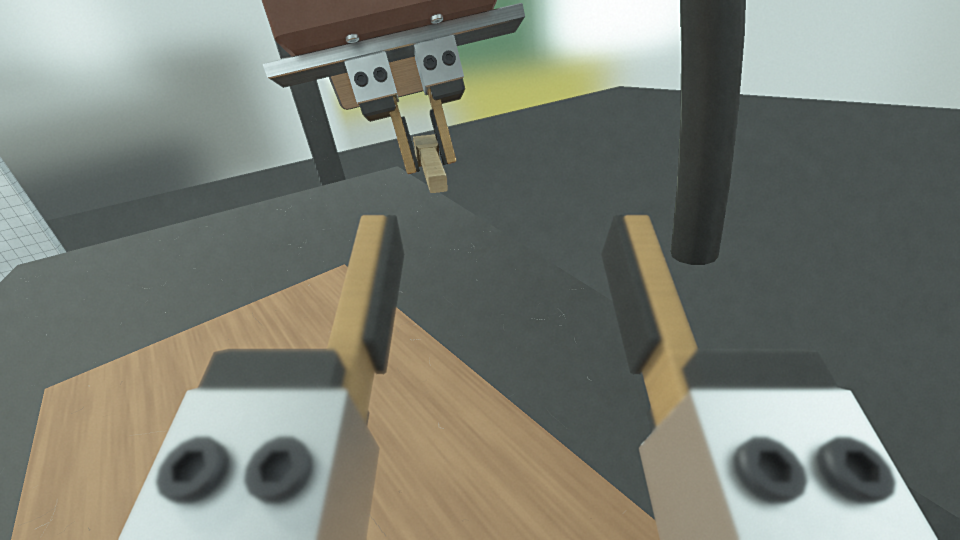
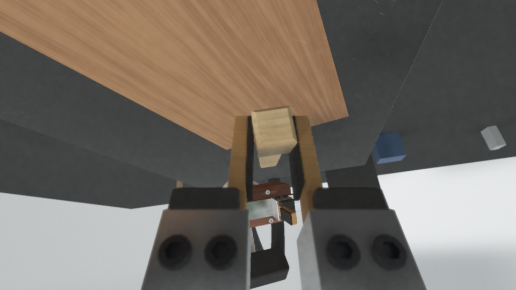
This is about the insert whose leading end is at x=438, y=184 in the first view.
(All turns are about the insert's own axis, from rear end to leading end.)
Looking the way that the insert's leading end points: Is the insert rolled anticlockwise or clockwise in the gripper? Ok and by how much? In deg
9 deg anticlockwise
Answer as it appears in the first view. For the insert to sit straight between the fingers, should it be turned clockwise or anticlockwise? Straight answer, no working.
Anticlockwise
